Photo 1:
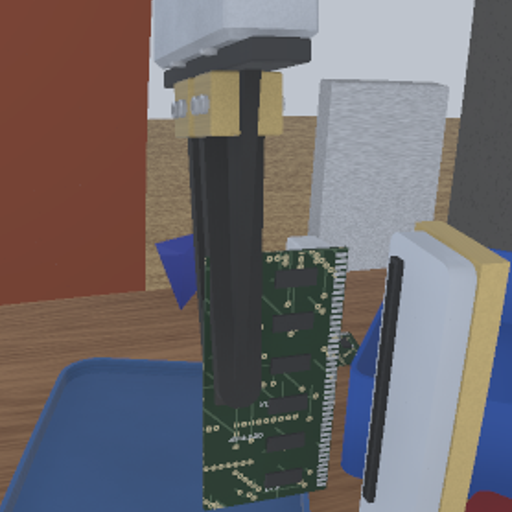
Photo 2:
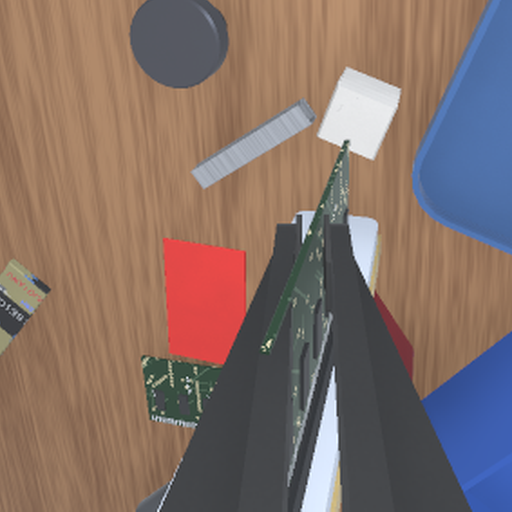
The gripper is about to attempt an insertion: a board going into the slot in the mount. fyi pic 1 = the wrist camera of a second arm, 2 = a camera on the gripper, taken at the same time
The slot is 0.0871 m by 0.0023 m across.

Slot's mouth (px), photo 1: (377, 388)
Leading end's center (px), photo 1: (336, 376)
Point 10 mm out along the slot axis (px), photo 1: (349, 392)
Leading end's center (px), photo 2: (318, 360)
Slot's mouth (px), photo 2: (318, 386)
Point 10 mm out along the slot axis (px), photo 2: (318, 357)
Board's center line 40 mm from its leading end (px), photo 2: (319, 223)
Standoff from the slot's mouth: 14.9 mm
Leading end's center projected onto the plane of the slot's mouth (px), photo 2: (317, 405)
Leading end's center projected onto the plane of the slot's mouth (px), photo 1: (378, 370)
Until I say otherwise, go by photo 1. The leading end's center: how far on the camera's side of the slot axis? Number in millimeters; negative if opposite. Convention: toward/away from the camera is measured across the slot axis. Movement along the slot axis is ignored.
2.2
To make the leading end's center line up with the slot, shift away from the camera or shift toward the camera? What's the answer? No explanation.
Away
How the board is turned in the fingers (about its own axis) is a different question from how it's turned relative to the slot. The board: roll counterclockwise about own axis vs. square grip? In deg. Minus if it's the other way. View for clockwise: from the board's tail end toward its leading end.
-12
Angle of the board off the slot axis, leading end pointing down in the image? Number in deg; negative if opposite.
0
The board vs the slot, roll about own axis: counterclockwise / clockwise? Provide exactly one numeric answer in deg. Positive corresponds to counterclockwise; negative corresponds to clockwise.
0
